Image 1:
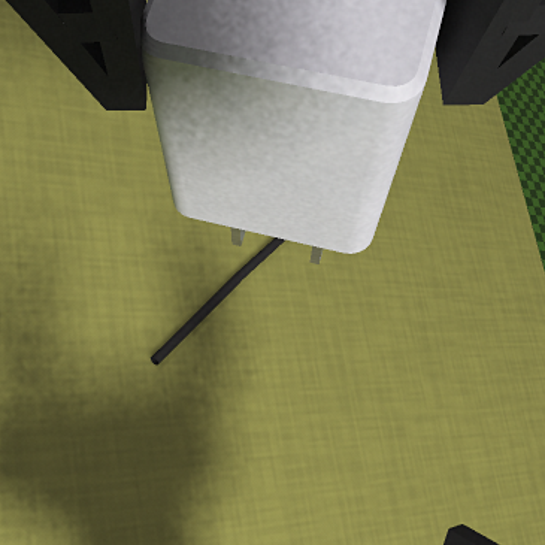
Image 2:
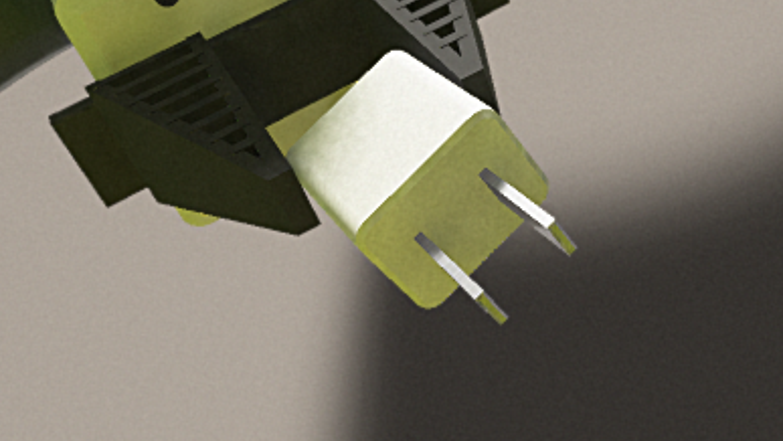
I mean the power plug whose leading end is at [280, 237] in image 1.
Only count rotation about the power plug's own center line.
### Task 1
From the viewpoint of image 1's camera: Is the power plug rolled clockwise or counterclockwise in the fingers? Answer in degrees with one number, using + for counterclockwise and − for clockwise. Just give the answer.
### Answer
-17
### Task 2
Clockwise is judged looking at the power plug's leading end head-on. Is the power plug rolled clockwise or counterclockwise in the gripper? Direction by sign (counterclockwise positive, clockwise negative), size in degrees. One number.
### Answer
17
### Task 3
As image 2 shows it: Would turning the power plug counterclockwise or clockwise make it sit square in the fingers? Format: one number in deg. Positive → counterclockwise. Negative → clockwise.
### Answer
-17
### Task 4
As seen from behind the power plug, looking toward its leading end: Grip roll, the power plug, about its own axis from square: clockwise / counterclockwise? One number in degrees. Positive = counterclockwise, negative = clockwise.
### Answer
-17
